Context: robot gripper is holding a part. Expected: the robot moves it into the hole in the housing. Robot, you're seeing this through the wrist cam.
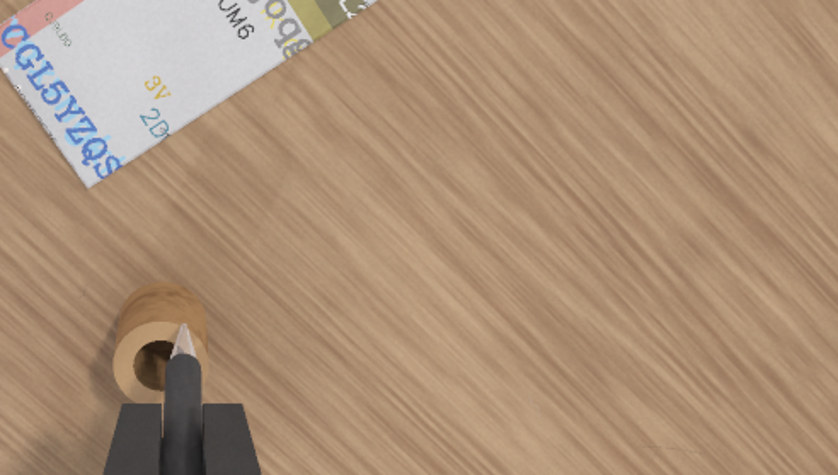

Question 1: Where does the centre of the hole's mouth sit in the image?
(160, 365)
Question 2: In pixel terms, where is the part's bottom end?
(183, 325)
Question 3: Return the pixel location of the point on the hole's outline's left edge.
(133, 365)
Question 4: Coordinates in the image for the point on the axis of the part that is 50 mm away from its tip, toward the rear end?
(182, 467)
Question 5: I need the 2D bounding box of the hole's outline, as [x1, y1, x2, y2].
[133, 340, 188, 391]
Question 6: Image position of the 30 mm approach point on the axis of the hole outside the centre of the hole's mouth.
(157, 448)
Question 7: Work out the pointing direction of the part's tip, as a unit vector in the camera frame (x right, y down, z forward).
[0.01, -0.24, 0.97]
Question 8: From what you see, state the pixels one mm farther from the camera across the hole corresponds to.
4.9
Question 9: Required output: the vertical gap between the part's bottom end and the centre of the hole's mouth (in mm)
1.0 mm
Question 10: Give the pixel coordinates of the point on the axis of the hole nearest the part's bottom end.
(160, 368)
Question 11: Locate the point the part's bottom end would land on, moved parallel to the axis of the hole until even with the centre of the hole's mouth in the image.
(183, 323)
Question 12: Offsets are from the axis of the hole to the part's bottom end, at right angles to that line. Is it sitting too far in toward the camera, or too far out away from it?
Too far in toward the camera
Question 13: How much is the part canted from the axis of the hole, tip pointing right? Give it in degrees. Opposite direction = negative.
0
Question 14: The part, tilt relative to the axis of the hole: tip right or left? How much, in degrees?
0°
